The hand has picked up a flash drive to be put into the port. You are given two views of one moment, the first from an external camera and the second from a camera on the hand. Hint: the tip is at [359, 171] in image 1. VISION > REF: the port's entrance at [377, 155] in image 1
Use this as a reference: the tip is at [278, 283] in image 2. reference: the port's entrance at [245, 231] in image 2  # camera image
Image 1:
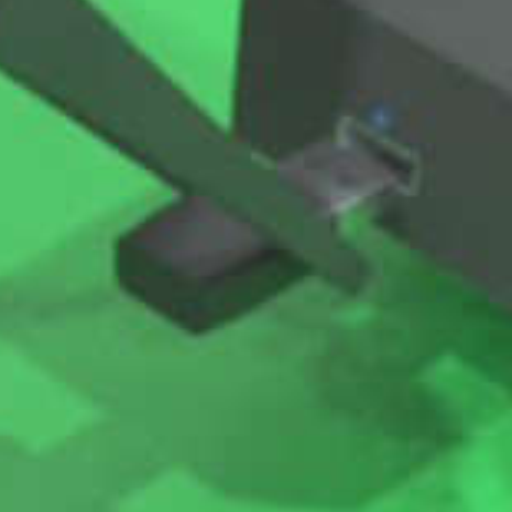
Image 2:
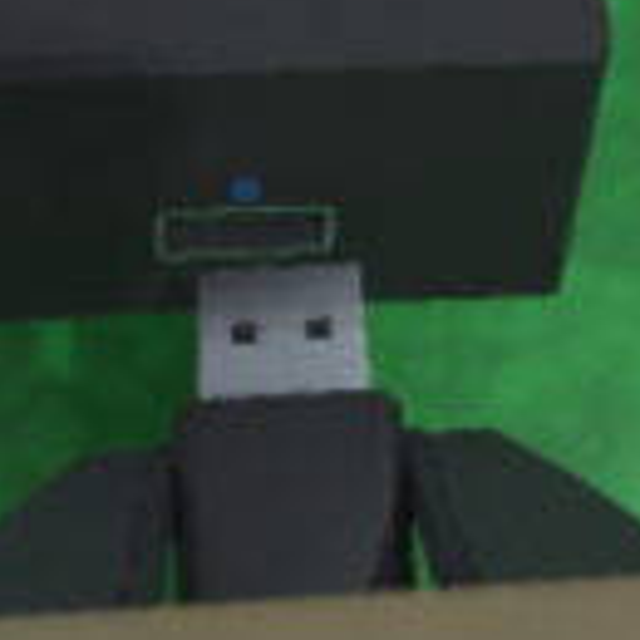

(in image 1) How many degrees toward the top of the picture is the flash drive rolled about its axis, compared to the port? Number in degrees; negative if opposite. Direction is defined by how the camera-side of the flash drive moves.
3
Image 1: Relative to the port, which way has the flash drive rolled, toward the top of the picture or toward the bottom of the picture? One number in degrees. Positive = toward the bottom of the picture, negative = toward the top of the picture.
-3
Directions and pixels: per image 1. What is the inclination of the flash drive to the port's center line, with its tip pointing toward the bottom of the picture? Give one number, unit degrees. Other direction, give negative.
0
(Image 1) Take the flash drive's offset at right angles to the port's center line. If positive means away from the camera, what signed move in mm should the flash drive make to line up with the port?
+2.5 mm
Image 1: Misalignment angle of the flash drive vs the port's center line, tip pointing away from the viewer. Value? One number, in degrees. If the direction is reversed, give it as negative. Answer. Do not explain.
-1
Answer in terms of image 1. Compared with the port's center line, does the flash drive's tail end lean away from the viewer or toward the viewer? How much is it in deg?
Away, 1°
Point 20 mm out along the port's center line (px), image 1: [269, 217]
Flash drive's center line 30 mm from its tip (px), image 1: [187, 269]
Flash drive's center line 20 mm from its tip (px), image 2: [293, 522]
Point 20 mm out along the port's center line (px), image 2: [261, 459]
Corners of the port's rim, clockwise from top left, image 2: [160, 215], [329, 207], [327, 247], [162, 255]
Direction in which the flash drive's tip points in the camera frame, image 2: [-0.09, -0.89, 0.45]
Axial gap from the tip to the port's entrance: 6.1 mm
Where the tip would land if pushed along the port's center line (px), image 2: [273, 218]
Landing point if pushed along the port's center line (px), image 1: [391, 152]
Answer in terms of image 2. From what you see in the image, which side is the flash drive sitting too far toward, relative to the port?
The right
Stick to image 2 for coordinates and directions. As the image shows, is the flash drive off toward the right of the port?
Yes
